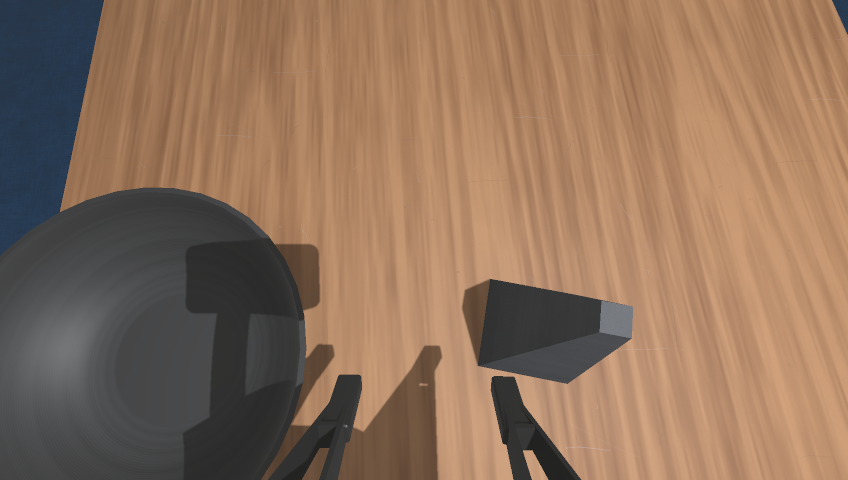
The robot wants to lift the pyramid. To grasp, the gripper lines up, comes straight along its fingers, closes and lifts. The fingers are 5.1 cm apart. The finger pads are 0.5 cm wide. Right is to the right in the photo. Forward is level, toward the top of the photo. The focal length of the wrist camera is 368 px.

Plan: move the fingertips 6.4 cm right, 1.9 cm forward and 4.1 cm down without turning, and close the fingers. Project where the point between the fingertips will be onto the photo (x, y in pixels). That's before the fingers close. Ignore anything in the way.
(551, 333)

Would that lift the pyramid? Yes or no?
Yes

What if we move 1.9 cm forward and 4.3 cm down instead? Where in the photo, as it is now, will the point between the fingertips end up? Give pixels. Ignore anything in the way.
(426, 335)

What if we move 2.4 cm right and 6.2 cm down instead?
(470, 370)

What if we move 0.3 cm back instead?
(426, 390)

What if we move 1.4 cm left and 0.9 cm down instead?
(393, 380)

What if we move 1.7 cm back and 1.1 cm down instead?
(426, 423)

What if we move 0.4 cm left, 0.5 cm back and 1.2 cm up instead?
(414, 400)

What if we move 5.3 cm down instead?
(426, 371)

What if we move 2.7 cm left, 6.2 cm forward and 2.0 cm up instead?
(355, 217)
